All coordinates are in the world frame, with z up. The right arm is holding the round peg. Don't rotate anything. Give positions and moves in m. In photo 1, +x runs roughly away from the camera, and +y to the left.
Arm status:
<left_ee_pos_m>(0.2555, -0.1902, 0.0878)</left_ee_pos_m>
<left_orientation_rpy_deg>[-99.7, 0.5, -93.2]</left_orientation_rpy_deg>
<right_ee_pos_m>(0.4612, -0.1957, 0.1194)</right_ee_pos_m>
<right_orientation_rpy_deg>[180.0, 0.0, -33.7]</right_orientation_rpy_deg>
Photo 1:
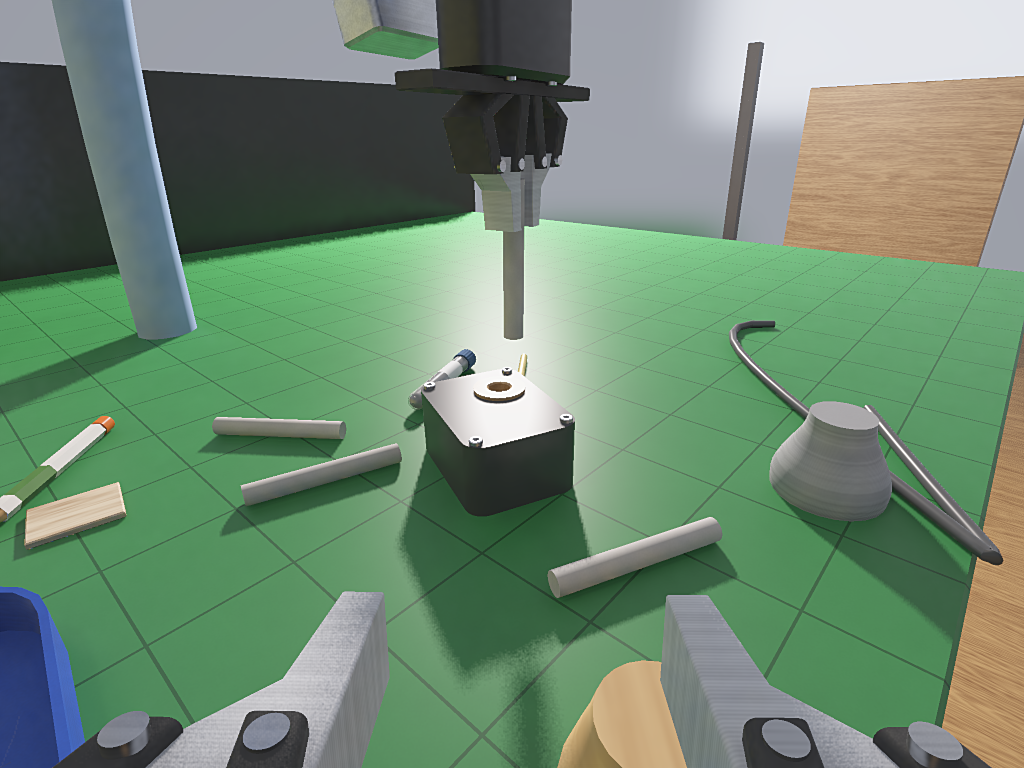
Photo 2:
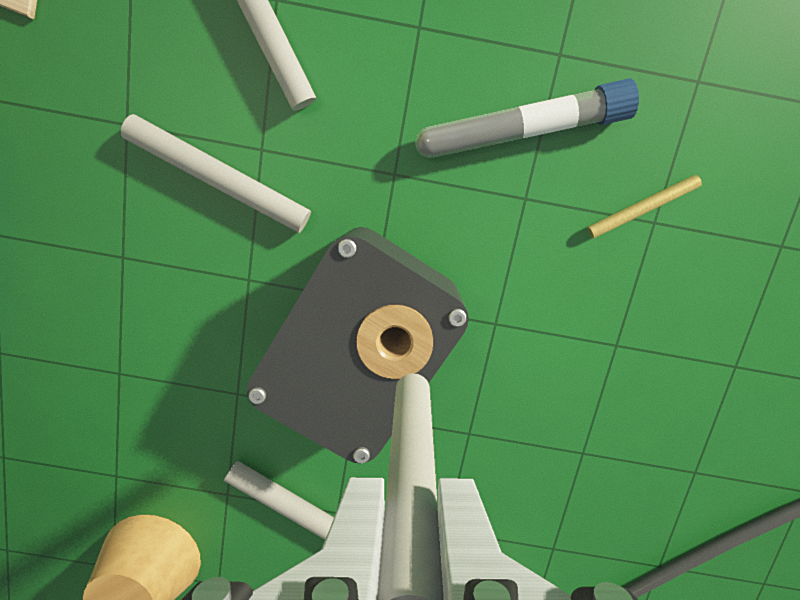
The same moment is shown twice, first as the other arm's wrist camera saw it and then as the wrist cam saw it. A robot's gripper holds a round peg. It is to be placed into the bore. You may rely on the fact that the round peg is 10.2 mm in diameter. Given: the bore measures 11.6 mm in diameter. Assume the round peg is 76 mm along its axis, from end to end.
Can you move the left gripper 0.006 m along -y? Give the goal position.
(0.2555, -0.1962, 0.0878)
